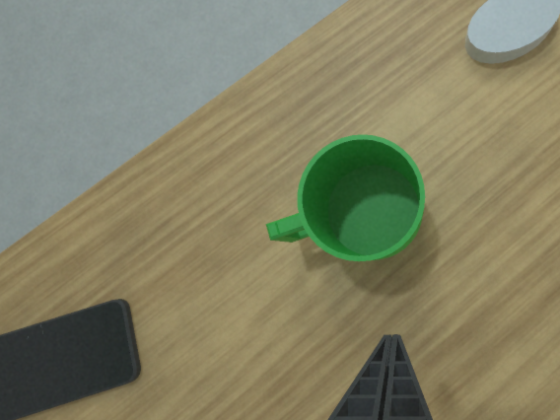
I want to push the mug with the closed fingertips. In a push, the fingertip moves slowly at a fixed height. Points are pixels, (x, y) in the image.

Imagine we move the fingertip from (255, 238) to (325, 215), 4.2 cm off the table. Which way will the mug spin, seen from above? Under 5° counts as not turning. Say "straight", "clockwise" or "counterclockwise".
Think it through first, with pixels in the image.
In the image, it goes mostly right.
The center of mass is at (362, 207).
The push's line passes through the center of mass.
Pushing right, through the center of mass, slides it with almost no turn.
Answer: straight
